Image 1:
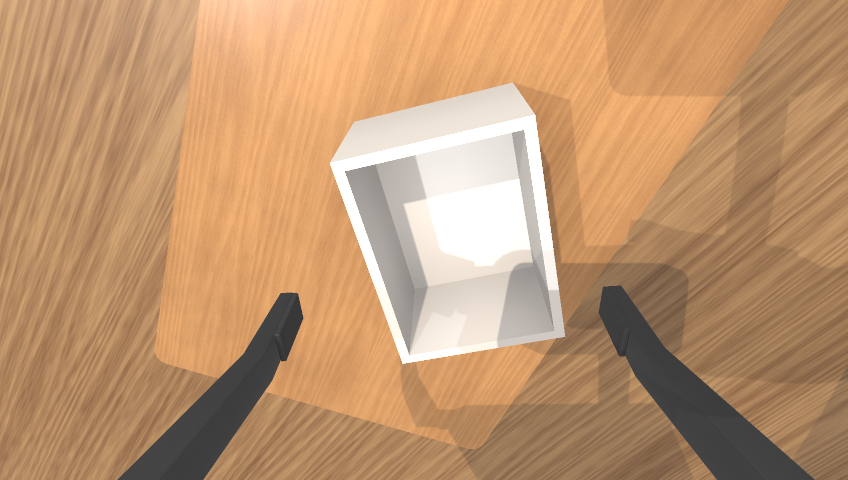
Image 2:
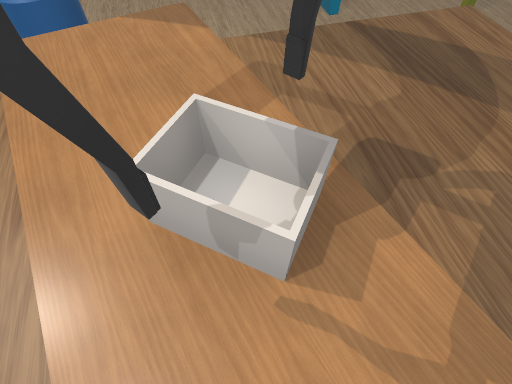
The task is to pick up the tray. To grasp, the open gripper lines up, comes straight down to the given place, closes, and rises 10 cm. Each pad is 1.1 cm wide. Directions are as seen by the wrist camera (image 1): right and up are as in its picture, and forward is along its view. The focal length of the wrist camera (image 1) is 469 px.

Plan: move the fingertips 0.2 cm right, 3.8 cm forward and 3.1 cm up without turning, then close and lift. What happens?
It's held firmly, and lifts cleanly.

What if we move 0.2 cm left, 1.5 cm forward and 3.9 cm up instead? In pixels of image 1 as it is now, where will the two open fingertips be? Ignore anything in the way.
(306, 194) and (579, 185)

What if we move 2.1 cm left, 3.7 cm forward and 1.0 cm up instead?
(273, 270) and (514, 264)
